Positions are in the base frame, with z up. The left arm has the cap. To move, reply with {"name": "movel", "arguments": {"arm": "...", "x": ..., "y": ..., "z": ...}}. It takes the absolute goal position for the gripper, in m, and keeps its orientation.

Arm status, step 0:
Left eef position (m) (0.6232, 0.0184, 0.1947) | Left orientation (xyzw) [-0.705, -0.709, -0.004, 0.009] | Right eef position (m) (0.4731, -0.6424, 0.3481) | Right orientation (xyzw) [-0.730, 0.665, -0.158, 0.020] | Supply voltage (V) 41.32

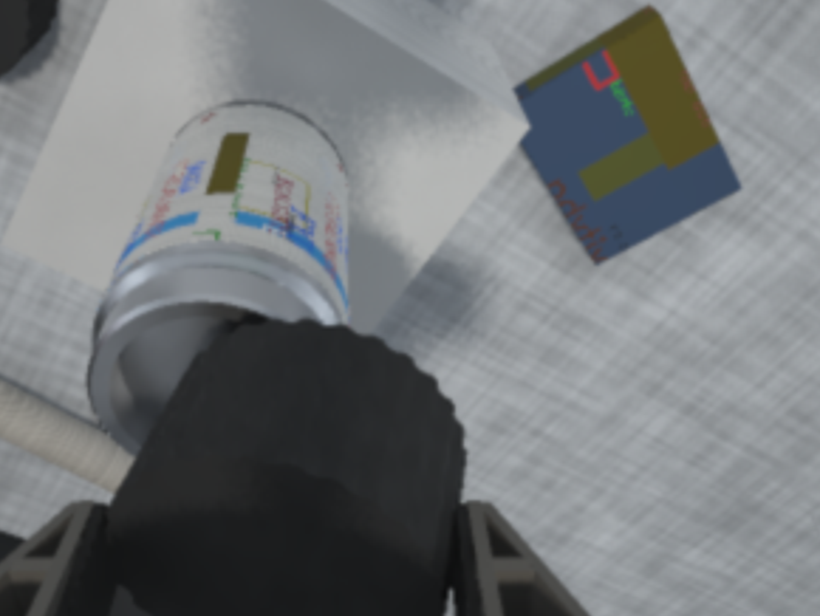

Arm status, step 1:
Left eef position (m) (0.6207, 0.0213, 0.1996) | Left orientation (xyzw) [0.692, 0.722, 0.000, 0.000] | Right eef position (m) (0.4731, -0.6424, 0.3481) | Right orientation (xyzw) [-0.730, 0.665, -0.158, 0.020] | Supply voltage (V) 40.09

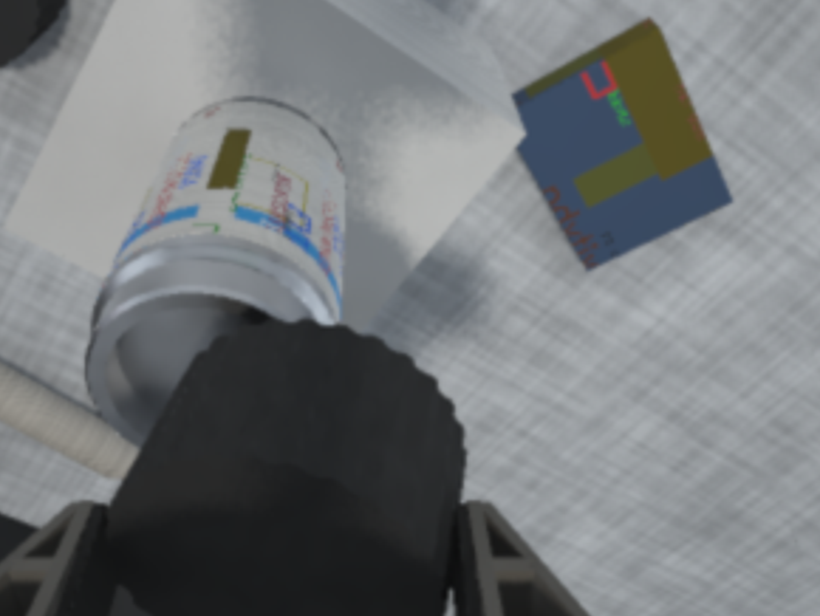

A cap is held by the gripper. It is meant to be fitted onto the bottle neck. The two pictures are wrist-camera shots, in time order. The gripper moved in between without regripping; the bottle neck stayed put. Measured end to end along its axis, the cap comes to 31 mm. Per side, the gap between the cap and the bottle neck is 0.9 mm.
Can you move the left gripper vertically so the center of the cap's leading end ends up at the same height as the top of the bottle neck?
{"name": "movel", "arguments": {"arm": "left", "x": 0.6207, "y": 0.0213, "z": 0.1857}}
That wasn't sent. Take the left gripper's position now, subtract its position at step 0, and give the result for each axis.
(-0.0025, 0.0029, 0.0049)
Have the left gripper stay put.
{"name": "movel", "arguments": {"arm": "left", "x": 0.6207, "y": 0.0213, "z": 0.1996}}
